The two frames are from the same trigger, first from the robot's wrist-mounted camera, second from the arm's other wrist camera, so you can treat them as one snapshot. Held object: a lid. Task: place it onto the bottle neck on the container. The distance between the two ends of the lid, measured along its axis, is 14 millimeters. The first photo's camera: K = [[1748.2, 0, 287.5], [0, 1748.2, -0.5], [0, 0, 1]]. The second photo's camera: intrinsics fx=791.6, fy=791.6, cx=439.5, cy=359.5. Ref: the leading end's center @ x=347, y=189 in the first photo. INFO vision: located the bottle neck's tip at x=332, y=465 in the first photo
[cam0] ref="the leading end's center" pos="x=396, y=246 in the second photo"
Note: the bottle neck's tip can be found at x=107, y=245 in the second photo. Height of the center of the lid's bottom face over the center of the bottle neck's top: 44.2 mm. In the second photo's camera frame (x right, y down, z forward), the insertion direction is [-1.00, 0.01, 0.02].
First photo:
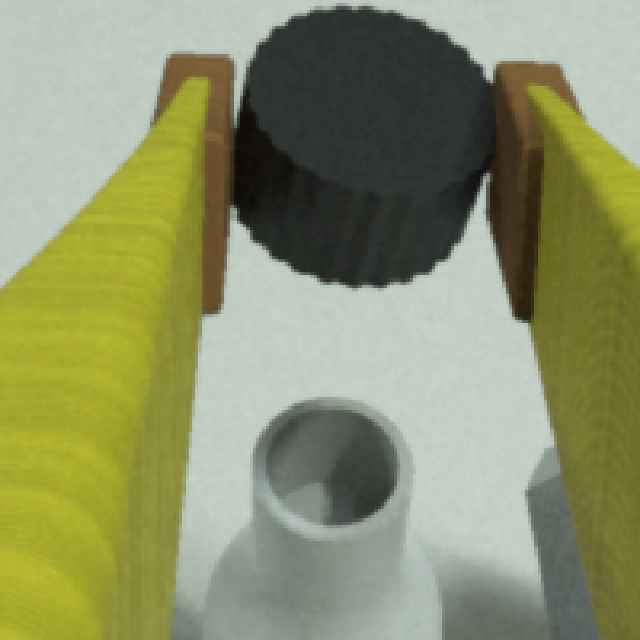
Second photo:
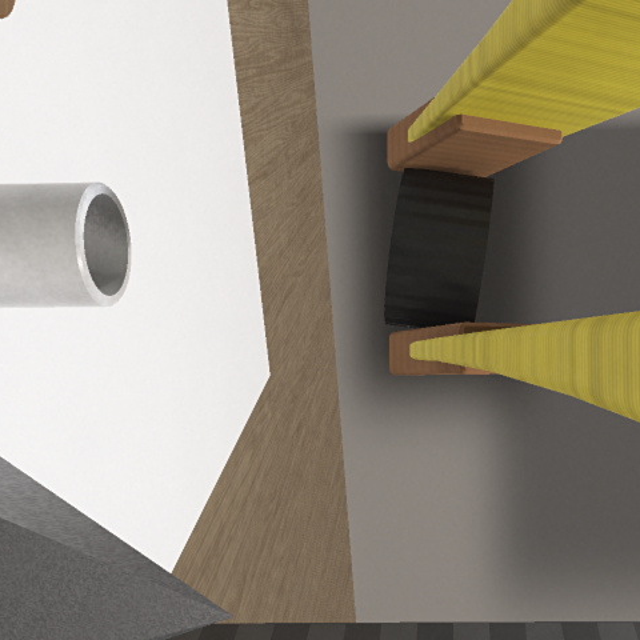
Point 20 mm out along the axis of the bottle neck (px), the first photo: x=338, y=367
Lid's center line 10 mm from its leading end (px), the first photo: x=367, y=122
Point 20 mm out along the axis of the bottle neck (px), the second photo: x=236, y=243
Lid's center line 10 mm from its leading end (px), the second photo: x=458, y=255
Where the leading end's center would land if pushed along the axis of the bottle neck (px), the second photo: x=120, y=250
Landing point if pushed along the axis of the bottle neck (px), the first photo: x=332, y=428
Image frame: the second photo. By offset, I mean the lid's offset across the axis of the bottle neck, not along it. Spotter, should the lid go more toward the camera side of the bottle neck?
Yes
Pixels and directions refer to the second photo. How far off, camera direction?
4.9 mm too far from the camera.
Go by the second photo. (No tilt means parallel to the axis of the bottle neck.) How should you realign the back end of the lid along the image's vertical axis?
Tilt it up
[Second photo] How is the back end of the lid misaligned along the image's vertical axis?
Tilted down
